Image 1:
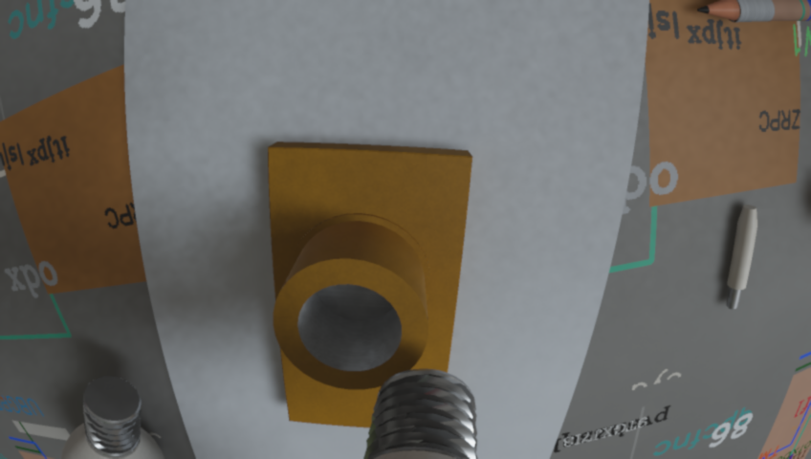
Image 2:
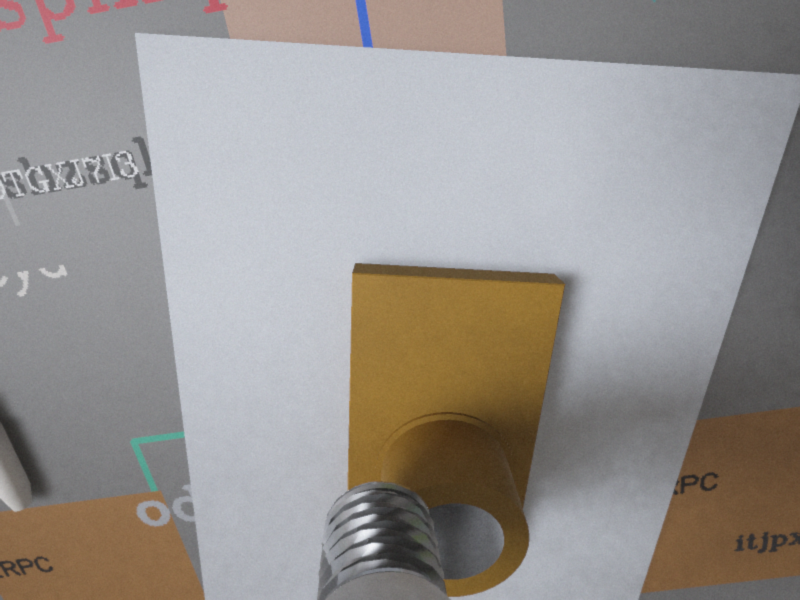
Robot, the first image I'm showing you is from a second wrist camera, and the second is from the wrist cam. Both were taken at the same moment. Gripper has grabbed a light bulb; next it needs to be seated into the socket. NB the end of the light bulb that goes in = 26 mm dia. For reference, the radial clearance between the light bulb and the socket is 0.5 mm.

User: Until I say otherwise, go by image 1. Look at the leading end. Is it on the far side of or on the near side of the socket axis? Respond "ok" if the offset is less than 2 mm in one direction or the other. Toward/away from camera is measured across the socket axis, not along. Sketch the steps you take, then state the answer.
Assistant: Image 1: leading end at [425, 402], socket at [349, 330]
Image 2: leading end at [378, 524], socket at [453, 542]
Let g be the gap along the axis, d the offset away from image 1's camera, and s the offset to the right in image 1
s ≈ 20.6 mm
In image 1 it looks 14.7 mm out along the axis: 0.56 g + 0.82 d - 0.13 s = 14.7
In image 2 it looks -5.6 mm out along the axis: 0.74 g - 0.66 d - 0.13 s = -5.6
Solving: g = 9.3 mm, d = 14.8 mm
Answer: Far side
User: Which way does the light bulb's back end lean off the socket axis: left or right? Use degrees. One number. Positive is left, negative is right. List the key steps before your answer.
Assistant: Leading end at [425, 402]
10 mm back along its center line: [423, 431]
If it were straight, that would be at [427, 429]
The difference has a component of 3.5 px left
At about 4.16 px/mm, that's 3.5 / 4.16 = 0.8 mm
Its back end leans asin(0.8 / 10) = 5° that way, so its leading end points right
Answer: 5
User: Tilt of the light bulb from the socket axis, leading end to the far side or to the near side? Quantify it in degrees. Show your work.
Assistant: Leading end at [425, 402]
10 mm back along its center line: [423, 431]
If it were straight, that would be at [427, 429]
The difference has a component of 2.1 px to the far side
At about 2.81 px/mm, that's 2.1 / 2.81 = 0.7 mm
Its back end leans asin(0.7 / 10) = 4° that way, so its leading end points to the near side
Answer: 4° to the near side
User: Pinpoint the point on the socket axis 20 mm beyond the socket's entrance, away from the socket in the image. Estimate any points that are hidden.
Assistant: [339, 379]
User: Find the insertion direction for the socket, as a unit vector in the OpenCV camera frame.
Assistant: [0.00, -0.35, 0.94]
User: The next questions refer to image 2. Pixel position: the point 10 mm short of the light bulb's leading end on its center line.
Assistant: [380, 558]
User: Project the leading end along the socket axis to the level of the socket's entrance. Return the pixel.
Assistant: [379, 495]
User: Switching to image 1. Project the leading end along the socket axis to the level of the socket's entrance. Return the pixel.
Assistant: [424, 379]
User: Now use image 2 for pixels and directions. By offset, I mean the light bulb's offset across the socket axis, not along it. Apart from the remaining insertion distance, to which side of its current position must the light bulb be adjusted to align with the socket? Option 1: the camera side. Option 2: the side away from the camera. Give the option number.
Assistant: 2
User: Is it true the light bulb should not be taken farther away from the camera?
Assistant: No
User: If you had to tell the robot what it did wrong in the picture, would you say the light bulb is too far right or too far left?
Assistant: I'd say it's too far left.
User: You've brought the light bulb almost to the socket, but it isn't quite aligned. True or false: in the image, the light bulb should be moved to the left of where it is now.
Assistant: False
